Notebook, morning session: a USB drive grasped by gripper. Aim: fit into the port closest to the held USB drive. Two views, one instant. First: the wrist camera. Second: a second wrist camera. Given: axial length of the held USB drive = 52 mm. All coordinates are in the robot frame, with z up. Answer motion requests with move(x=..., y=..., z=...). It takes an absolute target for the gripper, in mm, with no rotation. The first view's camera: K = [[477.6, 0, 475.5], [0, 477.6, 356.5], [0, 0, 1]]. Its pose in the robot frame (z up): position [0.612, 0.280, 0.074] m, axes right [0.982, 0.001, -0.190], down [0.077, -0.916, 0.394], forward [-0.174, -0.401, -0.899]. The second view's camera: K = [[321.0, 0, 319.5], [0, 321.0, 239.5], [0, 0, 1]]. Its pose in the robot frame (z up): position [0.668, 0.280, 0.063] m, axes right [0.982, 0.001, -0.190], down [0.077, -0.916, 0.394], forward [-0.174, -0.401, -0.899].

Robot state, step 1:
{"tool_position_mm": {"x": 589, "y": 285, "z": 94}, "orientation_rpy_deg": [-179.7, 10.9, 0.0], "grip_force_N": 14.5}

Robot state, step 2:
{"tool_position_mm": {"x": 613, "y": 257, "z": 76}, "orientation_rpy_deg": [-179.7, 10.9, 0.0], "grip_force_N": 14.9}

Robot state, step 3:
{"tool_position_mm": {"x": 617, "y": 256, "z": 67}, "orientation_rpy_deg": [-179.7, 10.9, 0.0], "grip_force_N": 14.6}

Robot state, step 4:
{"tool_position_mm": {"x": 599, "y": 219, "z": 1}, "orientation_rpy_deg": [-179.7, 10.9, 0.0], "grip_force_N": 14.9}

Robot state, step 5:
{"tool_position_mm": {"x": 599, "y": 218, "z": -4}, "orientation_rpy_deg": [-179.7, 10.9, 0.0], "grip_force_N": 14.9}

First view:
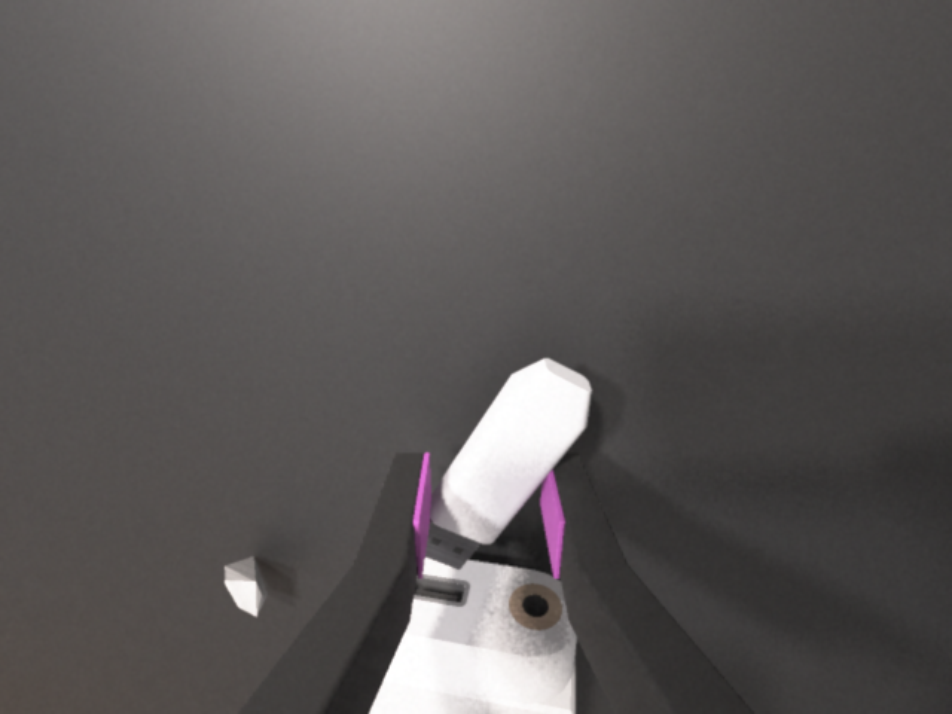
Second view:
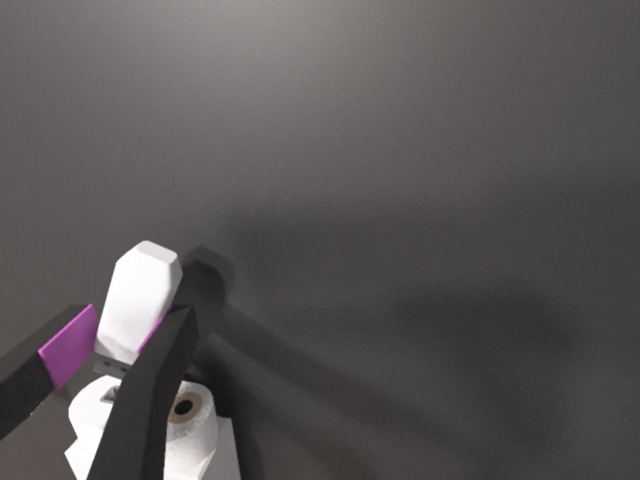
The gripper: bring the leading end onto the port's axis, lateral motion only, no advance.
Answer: move(x=599, y=218, z=-4)

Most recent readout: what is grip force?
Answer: 14.9 N

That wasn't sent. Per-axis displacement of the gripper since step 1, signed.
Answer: {"x": 10, "y": -67, "z": -98}
